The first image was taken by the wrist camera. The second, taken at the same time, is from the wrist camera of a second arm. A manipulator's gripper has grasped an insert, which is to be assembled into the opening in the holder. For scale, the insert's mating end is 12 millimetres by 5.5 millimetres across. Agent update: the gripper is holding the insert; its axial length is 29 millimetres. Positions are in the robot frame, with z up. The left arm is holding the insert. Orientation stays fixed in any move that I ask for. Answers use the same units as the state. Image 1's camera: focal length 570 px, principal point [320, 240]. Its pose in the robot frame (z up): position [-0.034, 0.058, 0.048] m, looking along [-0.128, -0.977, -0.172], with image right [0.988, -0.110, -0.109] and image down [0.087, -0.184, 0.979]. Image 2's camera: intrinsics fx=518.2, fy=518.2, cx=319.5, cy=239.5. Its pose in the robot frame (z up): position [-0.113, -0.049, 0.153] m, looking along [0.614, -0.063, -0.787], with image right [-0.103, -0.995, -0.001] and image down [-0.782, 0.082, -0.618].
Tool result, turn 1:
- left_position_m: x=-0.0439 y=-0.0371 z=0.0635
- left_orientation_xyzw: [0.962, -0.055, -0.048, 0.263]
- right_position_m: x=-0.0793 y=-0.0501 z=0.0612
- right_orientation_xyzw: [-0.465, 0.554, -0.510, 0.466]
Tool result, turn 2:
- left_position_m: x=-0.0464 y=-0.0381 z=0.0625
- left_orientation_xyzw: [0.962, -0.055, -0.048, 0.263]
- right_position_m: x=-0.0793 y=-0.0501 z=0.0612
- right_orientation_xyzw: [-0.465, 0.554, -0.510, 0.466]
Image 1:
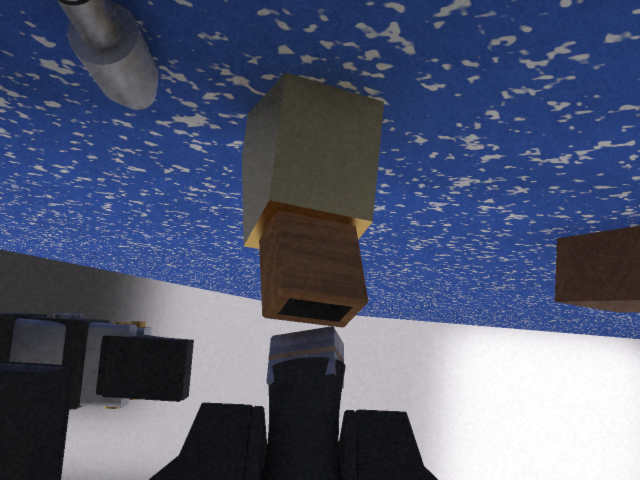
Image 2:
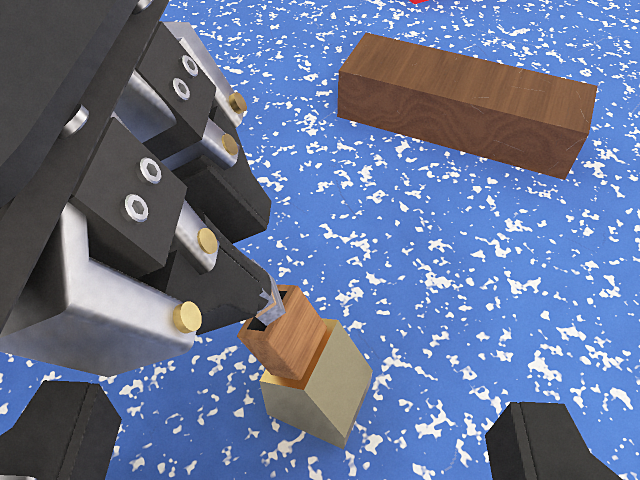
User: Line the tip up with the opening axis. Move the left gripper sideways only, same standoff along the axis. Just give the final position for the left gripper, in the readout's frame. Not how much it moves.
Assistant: x=-0.0445 y=-0.0353 z=0.0607
